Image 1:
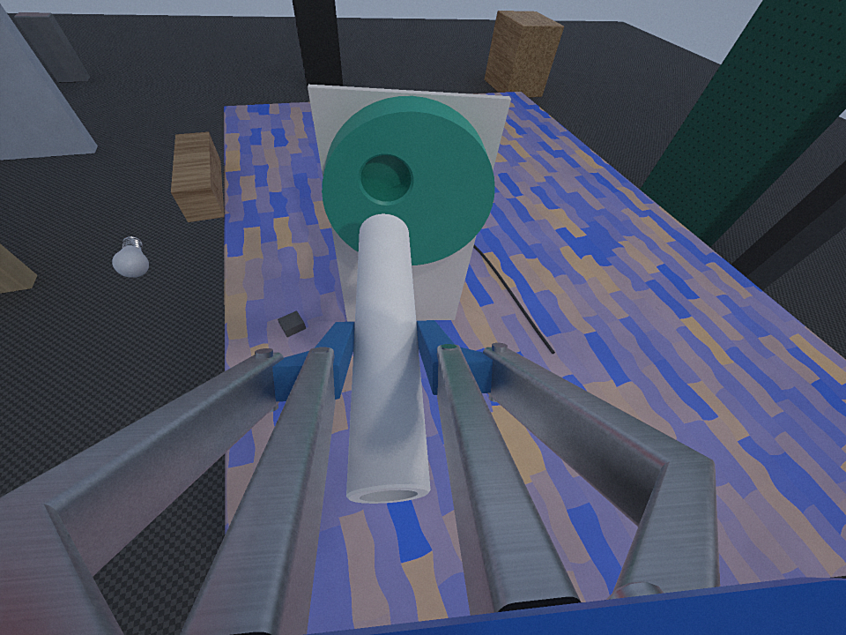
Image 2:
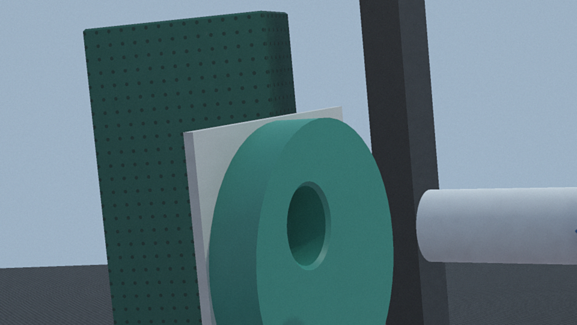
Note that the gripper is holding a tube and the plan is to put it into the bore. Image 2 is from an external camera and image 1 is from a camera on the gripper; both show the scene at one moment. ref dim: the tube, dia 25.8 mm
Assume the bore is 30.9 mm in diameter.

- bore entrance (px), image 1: (386,181)
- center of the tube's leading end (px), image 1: (384,234)
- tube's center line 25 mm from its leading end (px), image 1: (384,268)
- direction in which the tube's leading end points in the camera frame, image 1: [-0.08, -0.80, 0.60]
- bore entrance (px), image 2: (309,225)
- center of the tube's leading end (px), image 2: (431,225)
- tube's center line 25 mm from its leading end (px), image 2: (497,225)
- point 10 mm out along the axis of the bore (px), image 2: (332,225)
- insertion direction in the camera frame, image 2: [-0.86, 0.03, 0.52]
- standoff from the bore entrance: 51.3 mm
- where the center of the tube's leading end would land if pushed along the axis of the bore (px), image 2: (307,225)
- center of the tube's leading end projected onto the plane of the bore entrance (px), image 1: (383,180)

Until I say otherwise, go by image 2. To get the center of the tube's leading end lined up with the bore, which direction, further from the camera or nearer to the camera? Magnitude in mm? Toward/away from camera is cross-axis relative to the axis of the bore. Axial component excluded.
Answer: 1.7 mm further

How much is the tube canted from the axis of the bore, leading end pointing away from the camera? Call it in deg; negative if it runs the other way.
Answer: 0
